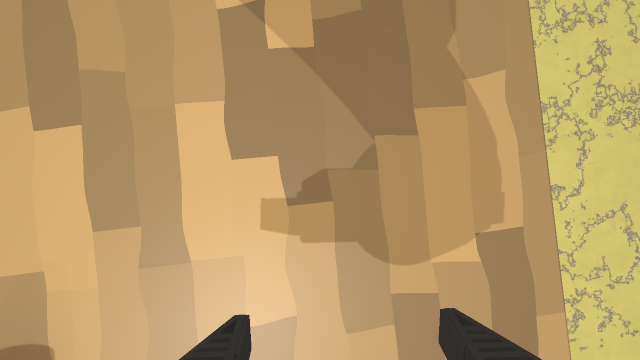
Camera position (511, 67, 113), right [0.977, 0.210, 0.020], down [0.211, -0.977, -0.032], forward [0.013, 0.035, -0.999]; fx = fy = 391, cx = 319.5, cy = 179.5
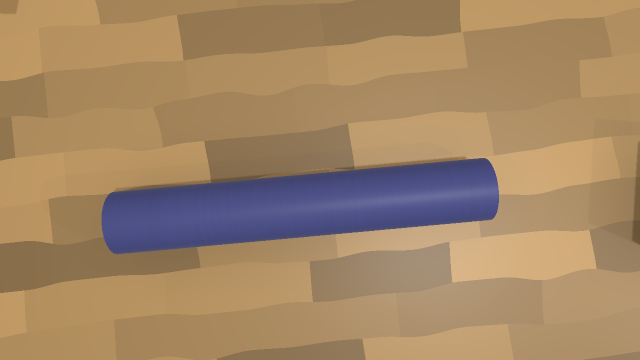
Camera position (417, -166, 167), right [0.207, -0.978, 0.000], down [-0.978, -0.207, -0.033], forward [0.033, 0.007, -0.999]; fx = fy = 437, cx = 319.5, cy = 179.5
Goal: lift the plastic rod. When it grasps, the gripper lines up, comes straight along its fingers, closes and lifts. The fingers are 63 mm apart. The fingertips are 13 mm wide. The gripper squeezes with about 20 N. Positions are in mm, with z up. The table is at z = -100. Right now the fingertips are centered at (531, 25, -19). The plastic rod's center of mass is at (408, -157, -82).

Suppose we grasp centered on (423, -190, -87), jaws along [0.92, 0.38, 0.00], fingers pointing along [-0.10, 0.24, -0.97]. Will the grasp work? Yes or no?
Yes
